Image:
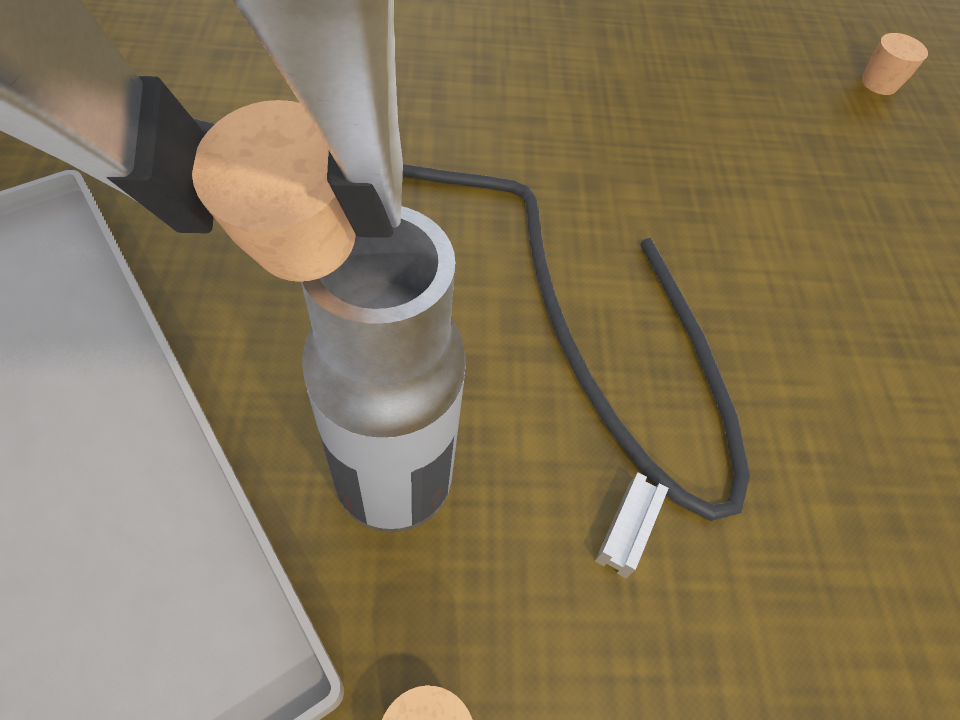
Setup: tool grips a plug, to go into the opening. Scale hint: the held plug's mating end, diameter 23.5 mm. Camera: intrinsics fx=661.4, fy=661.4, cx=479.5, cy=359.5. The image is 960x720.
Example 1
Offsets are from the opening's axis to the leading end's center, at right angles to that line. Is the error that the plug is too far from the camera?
Yes
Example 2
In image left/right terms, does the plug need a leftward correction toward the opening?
No
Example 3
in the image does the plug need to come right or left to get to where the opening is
right
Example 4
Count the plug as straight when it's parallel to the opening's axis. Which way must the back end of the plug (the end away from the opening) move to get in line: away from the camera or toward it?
Away from the camera
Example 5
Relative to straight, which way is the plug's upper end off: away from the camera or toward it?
Its upper end is off toward the camera.
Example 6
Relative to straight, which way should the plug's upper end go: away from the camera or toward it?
Its upper end should go away from the camera.
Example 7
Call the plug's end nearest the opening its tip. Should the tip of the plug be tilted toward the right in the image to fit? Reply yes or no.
no
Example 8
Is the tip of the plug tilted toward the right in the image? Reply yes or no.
yes
